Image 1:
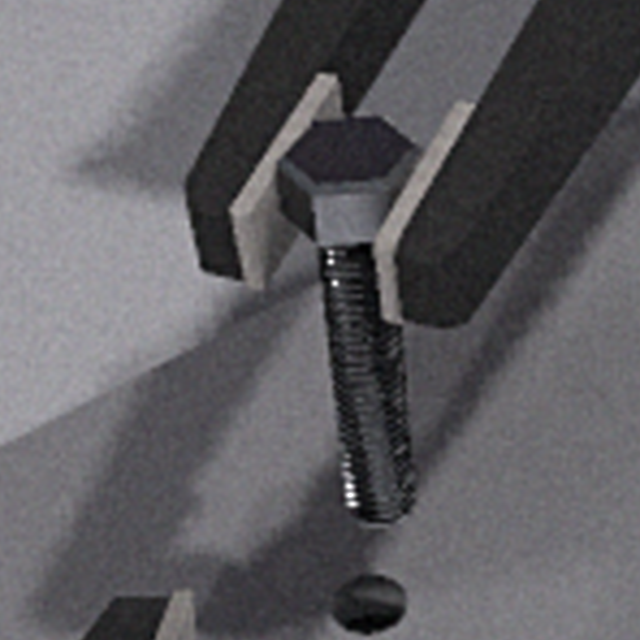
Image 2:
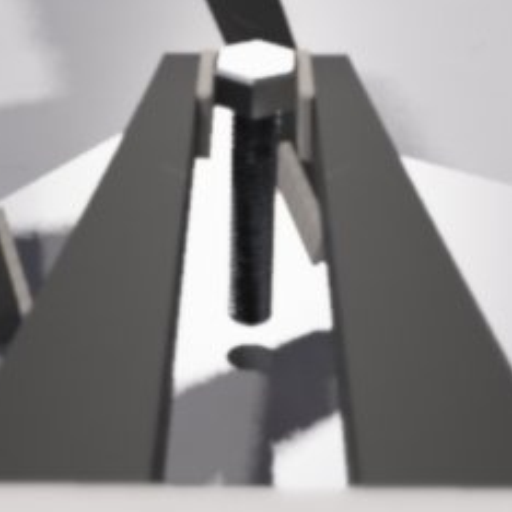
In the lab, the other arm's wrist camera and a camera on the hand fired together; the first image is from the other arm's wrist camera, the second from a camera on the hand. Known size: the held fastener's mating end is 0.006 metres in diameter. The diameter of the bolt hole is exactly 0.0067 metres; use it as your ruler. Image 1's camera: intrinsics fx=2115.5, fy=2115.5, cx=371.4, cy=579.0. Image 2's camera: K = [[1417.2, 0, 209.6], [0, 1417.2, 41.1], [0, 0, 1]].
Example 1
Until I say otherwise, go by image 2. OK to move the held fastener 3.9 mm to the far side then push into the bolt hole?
Not yet. Swing the held fastener's tail end 4° to the far side, pivoting on its tip. Then make that move, and slide it straight in.
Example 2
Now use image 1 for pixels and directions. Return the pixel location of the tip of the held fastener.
(380, 505)
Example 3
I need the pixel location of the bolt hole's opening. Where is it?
(369, 604)
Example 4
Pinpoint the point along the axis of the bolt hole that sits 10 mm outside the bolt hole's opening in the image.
(358, 526)
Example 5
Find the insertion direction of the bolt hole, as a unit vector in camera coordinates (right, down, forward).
[0.09, 0.65, 0.76]
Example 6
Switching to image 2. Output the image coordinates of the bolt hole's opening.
(250, 356)
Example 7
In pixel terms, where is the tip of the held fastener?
(250, 314)
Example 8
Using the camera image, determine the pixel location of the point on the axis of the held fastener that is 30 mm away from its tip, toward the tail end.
(255, 98)
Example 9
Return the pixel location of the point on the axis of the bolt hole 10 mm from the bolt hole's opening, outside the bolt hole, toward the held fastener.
(251, 287)
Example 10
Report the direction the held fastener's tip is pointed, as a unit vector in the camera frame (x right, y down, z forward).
[-0.01, 0.91, 0.42]
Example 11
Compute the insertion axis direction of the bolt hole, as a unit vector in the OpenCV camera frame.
[0.00, 0.94, 0.35]
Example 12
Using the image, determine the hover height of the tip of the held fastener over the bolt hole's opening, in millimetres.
8.5 mm
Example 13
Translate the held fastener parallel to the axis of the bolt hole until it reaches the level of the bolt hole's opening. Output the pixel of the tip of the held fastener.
(249, 373)
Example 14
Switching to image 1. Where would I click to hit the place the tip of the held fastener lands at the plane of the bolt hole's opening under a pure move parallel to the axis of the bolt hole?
(388, 571)
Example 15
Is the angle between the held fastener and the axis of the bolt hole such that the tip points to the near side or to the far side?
Near side
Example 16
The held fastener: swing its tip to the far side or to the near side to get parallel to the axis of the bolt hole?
Far side
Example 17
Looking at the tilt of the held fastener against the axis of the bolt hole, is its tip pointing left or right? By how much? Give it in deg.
Left, 1°
